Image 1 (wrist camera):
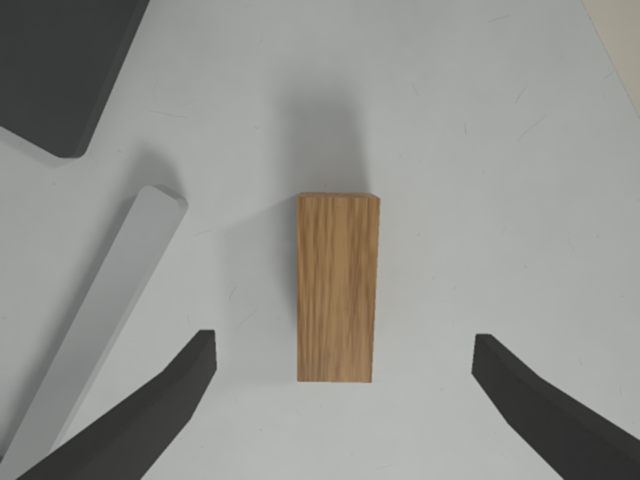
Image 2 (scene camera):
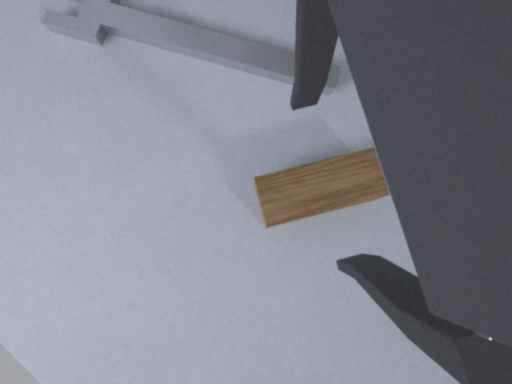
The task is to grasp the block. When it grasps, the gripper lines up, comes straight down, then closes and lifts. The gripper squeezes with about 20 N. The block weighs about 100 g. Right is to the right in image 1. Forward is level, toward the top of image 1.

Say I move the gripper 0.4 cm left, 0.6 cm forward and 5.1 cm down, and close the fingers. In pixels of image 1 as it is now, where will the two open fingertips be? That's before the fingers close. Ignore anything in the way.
(236, 292) and (427, 295)

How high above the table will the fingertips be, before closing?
3.3 cm

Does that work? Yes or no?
Yes
